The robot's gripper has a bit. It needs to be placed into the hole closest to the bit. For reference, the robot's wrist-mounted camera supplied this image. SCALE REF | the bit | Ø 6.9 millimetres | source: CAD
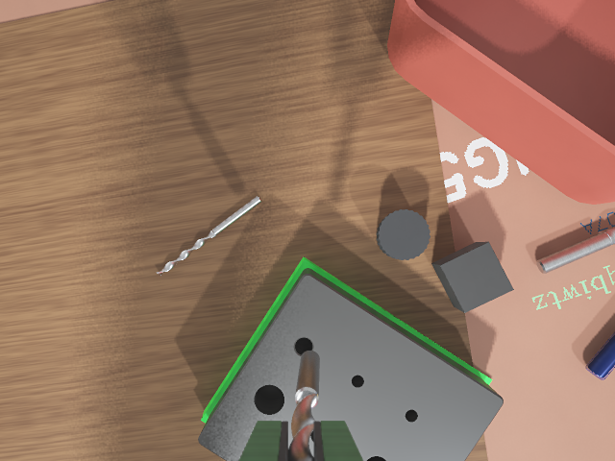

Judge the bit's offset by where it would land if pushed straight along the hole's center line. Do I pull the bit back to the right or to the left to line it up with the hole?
left
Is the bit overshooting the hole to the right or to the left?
right
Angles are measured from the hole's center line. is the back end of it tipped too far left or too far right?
left
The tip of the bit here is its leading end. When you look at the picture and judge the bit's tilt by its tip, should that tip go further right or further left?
The tip should go further left.
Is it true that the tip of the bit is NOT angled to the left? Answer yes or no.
yes
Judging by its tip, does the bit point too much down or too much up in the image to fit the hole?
up
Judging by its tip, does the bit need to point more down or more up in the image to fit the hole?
down
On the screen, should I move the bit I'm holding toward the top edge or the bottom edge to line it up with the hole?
bottom
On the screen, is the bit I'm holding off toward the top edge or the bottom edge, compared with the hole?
top
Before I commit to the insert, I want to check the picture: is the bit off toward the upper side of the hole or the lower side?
It's off toward the upper side in the picture.
